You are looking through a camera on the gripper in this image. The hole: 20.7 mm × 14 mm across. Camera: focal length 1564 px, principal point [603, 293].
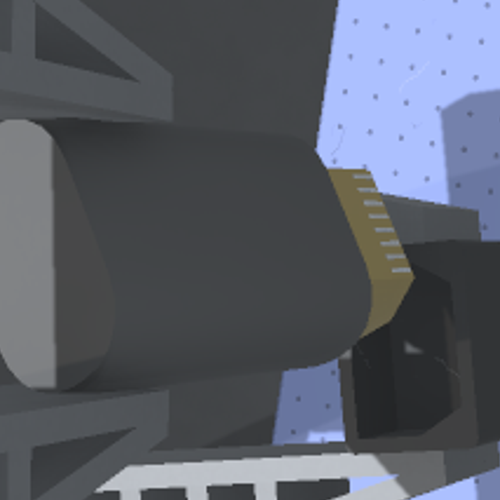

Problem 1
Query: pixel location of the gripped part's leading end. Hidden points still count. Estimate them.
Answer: [352, 248]
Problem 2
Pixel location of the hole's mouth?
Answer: [402, 348]
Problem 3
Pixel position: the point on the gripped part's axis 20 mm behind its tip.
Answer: [236, 251]
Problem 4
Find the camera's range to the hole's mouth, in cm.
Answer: 18.6 cm
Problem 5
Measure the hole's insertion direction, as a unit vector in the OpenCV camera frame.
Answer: [0.36, -0.03, 0.93]
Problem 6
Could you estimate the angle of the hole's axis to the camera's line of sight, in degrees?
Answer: 29
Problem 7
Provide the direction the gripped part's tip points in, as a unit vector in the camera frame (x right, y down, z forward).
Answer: [0.48, -0.04, 0.88]
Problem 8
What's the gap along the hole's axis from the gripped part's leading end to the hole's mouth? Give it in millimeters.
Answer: 1.9 mm
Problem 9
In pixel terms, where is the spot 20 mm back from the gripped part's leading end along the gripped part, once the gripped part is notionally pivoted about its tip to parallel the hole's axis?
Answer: [256, 248]
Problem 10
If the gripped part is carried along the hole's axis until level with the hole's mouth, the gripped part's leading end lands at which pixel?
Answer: [360, 248]
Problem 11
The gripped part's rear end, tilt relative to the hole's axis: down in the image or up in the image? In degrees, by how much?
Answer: 0°
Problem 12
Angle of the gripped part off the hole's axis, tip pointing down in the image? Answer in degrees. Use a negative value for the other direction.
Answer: 0
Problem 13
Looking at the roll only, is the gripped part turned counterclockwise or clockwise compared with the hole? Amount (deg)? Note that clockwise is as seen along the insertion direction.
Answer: 21° counterclockwise
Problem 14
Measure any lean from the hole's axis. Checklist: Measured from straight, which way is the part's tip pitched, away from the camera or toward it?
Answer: The tip is pitched 7° toward the camera.
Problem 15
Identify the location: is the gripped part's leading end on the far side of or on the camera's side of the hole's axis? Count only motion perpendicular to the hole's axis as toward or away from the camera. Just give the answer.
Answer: Far side
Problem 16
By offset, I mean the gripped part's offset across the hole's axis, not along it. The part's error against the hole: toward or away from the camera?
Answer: Away
